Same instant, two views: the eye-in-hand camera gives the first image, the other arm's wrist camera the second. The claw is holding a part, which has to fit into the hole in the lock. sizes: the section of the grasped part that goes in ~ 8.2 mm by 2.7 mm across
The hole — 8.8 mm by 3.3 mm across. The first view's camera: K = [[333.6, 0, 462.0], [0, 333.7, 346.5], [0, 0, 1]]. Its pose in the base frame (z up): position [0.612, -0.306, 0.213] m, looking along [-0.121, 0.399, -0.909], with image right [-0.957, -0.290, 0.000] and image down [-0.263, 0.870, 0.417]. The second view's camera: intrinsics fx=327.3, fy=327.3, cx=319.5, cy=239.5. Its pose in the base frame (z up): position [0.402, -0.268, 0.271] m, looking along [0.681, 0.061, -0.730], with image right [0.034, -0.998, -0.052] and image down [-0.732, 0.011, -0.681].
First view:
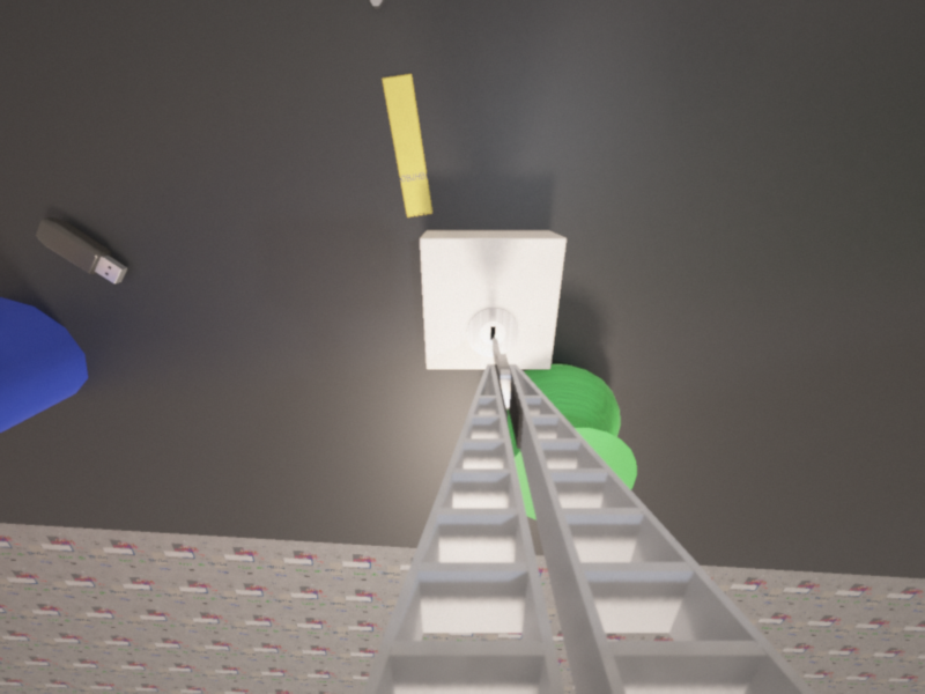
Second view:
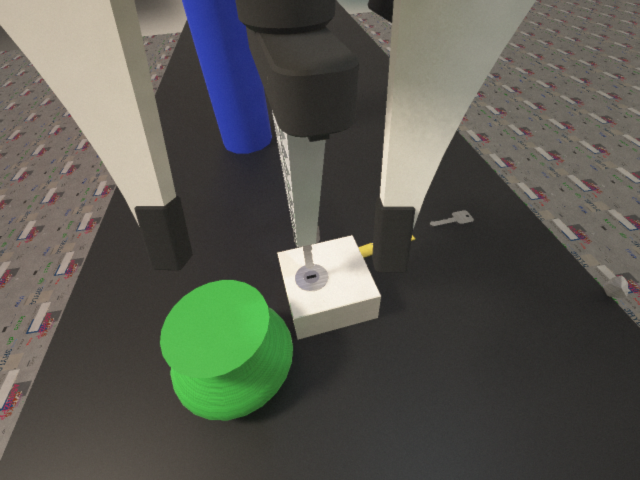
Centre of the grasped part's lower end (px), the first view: [494, 342]
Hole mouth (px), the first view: [492, 333]
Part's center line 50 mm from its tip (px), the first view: [504, 393]
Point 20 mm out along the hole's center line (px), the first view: [496, 348]
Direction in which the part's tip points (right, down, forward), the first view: [0.01, -0.42, 0.91]
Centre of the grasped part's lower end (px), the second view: [310, 267]
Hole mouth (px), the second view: [311, 276]
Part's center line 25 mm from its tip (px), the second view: [308, 248]
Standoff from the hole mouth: 13 mm
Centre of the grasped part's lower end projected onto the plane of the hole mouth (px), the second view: [311, 276]
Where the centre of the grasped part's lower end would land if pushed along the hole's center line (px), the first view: [492, 333]
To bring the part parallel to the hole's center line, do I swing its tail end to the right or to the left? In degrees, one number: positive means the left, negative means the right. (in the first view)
0
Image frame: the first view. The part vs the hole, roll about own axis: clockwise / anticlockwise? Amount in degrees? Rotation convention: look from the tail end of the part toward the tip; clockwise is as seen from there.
0°
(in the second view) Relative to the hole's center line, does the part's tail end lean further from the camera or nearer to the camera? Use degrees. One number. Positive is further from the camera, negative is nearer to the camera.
0
